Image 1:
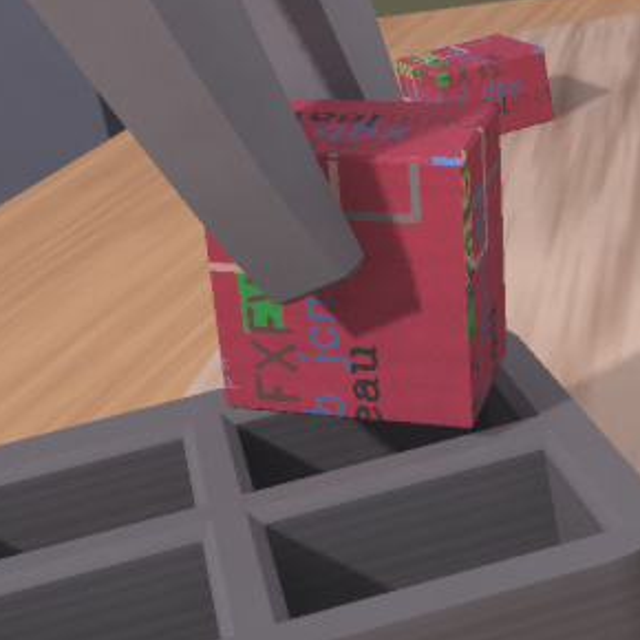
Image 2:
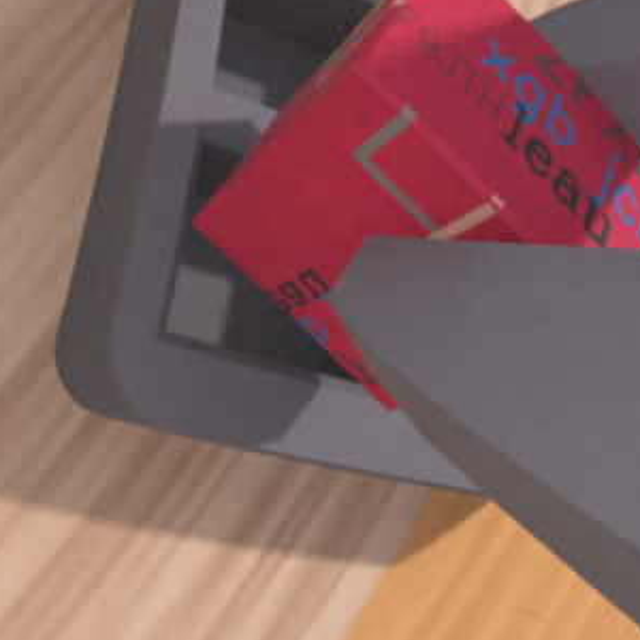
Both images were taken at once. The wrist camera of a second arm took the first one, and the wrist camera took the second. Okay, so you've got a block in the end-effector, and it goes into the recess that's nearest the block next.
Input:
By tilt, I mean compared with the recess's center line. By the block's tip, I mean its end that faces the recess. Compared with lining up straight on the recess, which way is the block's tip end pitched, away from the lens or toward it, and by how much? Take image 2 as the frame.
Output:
Away from the lens, 2°
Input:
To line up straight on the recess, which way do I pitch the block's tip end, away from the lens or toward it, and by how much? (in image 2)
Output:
Toward the lens, 2°
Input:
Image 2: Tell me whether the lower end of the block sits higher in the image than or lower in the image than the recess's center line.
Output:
higher
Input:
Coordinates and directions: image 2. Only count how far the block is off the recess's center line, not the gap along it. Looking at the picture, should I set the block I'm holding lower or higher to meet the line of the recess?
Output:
lower
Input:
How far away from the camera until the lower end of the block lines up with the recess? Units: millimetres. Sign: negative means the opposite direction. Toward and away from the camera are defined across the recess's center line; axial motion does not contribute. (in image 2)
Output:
0.2
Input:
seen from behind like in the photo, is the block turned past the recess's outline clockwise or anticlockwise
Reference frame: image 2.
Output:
clockwise
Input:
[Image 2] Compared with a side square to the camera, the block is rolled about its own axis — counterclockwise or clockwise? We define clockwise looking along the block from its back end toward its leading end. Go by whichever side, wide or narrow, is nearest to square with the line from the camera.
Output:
counterclockwise
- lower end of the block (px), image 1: (370, 381)
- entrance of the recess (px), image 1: (371, 413)
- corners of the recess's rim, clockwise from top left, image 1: (232, 414), (475, 350), (524, 413), (252, 485)
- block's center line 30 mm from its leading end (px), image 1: (355, 190)
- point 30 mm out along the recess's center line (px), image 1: (331, 224)
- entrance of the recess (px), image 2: (315, 270)
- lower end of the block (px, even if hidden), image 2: (335, 256)
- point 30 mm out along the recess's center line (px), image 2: (468, 229)
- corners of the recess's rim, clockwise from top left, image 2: (209, 135), (426, 220), (403, 393), (171, 329)
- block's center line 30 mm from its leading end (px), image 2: (480, 167)
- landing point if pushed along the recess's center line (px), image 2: (312, 262)
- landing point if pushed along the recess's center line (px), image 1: (377, 415)
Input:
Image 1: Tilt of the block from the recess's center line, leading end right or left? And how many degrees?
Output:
left, 7 degrees
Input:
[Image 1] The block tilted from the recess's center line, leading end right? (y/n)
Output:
no
